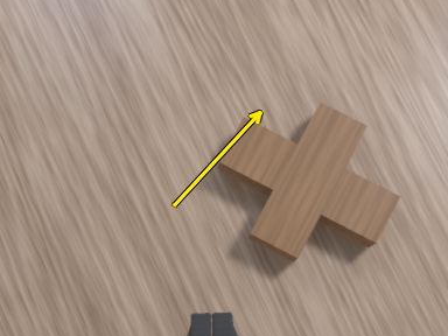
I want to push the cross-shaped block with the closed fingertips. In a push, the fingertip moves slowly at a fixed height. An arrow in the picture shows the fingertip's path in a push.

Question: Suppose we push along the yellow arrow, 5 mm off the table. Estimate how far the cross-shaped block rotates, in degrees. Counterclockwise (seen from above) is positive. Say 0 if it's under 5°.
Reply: -37
